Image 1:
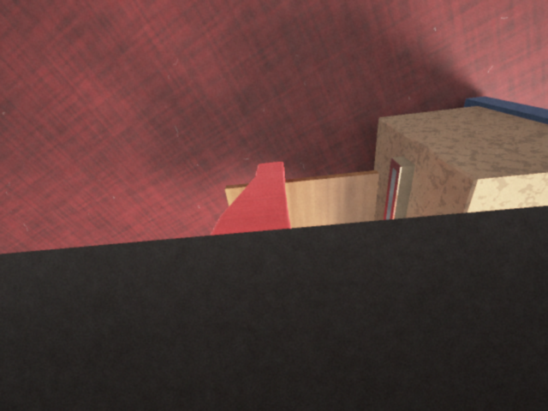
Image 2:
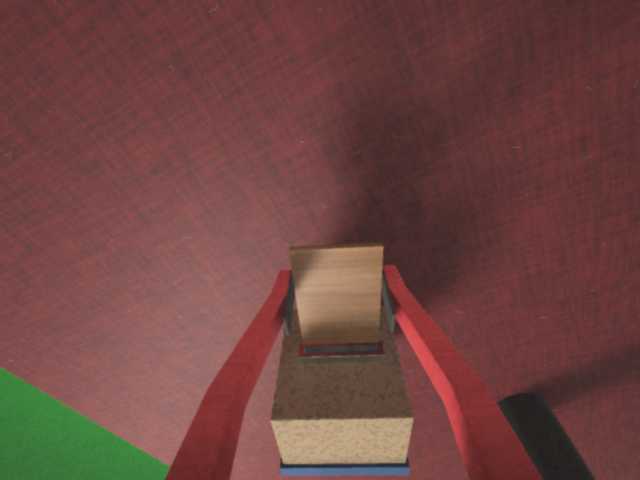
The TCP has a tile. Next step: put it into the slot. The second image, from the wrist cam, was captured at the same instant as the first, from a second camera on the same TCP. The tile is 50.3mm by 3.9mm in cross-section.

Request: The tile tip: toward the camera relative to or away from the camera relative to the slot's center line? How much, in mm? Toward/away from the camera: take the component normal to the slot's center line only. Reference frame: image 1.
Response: 0.0 mm
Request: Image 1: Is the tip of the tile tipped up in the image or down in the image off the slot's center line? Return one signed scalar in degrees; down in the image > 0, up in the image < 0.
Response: 0
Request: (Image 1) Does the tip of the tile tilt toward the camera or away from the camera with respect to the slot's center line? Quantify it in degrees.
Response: 0°
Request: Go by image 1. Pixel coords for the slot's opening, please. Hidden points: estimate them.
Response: (388, 212)
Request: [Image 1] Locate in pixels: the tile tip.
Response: (373, 214)
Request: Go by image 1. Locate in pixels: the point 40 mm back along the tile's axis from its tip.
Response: (299, 221)
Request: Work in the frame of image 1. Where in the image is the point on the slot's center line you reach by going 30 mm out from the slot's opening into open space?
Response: (332, 217)
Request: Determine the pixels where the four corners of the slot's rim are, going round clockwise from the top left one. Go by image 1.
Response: (392, 167), (396, 171), (385, 251), (382, 246)
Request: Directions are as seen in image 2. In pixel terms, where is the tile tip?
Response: (340, 341)
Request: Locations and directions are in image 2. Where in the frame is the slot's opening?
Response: (340, 348)
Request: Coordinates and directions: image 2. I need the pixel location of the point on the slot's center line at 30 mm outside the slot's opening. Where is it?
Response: (339, 318)
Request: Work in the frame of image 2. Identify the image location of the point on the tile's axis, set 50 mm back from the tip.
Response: (337, 284)
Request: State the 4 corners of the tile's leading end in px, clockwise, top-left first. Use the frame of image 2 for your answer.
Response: (303, 340), (377, 337), (378, 342), (303, 344)
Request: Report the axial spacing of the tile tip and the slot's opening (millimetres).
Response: 7.9 mm
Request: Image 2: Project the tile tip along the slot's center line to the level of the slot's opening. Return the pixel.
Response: (340, 348)
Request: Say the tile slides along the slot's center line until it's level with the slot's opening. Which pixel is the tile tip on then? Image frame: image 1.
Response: (388, 213)
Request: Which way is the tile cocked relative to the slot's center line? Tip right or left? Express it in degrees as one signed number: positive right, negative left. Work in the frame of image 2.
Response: 0
